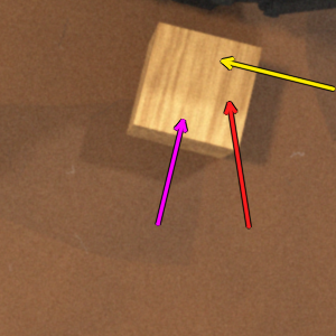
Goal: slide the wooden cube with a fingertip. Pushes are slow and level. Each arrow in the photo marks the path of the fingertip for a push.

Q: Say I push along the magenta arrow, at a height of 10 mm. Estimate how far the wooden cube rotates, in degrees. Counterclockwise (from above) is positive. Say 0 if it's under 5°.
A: 0
